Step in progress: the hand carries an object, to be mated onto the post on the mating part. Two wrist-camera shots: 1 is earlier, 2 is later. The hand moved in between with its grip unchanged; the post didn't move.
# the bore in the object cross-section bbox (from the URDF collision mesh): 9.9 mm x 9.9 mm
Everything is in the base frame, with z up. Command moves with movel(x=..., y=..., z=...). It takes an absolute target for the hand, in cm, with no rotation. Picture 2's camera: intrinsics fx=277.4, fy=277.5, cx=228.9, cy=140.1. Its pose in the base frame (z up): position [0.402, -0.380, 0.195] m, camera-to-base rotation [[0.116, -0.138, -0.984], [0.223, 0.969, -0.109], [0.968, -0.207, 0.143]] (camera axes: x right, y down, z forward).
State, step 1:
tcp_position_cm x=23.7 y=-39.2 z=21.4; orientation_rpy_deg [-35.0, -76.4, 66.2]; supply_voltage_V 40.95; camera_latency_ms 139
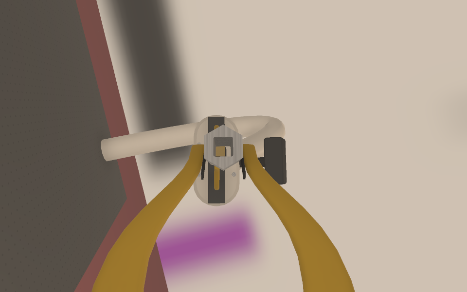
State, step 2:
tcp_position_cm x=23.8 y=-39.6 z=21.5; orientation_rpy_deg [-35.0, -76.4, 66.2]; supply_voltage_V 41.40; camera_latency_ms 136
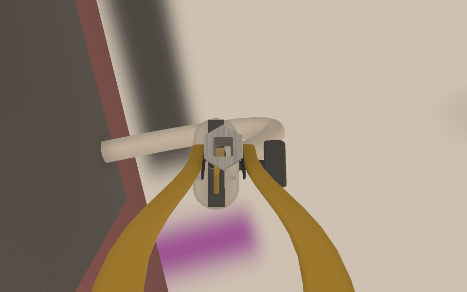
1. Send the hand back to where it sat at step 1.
movel(x=23.7, y=-39.2, z=21.4)
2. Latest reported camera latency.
136 ms
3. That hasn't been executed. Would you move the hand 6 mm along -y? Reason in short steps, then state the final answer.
Now at x=23.8 y=-39.6 z=21.5
Move by x=0.0 y=-0.6 z=0.0
x: 23.8 + 0.0 = 23.8
y: -39.6 - 0.6 = -40.2
z: 21.5 + 0.0 = 21.5
Answer: movel(x=23.8, y=-40.2, z=21.5)
